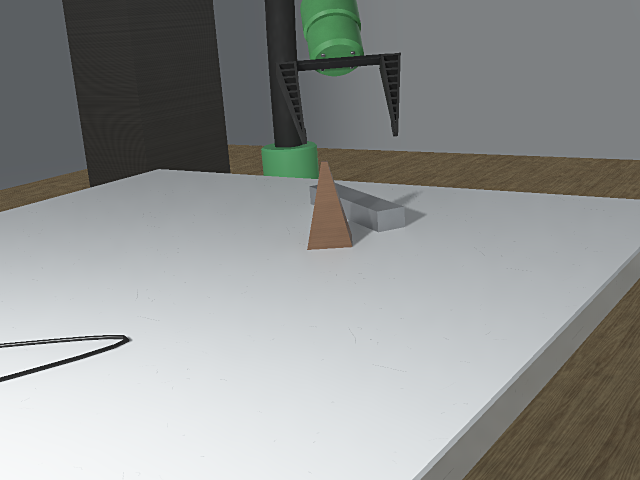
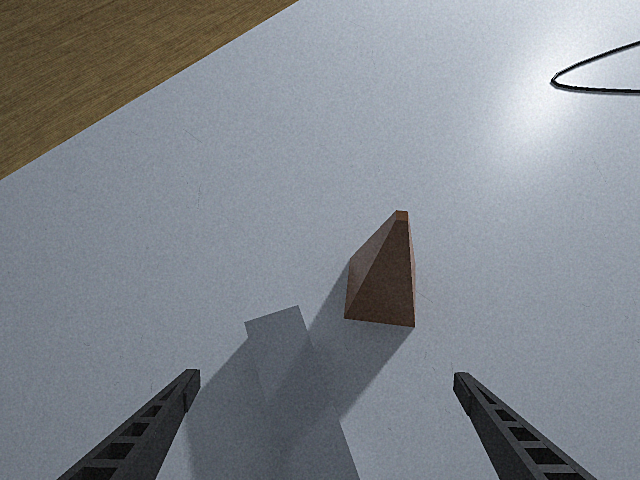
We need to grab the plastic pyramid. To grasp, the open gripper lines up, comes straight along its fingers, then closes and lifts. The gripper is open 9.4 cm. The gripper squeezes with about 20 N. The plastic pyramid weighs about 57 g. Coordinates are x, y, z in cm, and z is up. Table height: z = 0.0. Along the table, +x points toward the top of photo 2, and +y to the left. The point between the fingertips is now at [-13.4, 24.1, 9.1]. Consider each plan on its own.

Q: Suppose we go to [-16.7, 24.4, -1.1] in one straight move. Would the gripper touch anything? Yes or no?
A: Yes

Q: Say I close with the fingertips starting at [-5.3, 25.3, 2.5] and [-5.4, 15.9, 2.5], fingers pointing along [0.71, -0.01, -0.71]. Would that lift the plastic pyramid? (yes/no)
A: yes

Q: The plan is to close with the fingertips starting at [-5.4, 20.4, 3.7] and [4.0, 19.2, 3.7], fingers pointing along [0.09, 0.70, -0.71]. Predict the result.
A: A finger hits the plastic pyramid on the way in.

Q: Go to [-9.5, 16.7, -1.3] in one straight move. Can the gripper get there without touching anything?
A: No

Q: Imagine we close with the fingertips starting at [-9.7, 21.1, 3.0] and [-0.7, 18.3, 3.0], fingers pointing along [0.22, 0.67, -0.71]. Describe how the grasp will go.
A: It's held firmly, and lifts cleanly.

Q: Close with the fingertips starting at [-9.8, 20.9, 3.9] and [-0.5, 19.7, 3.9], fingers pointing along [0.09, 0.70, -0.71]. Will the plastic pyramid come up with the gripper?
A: Yes.

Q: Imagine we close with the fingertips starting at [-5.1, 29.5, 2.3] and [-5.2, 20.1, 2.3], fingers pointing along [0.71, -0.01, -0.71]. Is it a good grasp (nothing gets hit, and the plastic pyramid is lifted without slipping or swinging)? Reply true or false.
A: false

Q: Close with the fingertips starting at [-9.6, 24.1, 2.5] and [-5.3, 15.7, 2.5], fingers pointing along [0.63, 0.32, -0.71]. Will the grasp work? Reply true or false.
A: false

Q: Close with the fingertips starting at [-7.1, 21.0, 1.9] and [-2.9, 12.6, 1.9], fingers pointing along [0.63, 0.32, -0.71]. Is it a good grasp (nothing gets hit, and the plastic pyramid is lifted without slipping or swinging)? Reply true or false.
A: false

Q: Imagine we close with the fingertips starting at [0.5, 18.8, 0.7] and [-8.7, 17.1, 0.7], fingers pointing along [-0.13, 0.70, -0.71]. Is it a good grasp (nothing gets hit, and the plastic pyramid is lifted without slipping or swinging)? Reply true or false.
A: false

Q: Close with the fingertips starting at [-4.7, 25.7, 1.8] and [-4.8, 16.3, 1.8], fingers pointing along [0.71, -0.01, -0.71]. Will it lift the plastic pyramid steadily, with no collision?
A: Yes

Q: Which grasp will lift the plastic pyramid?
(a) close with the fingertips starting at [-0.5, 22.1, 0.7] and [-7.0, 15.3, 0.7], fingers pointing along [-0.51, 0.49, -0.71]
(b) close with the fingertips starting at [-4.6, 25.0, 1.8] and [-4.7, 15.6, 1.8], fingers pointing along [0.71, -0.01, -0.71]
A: (b)

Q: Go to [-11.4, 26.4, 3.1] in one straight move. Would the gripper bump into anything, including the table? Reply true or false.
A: false

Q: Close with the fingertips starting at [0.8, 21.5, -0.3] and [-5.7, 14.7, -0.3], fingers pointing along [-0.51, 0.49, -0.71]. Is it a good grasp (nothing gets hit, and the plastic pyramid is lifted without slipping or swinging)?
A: No.

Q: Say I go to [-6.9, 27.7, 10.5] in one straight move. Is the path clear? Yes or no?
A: Yes
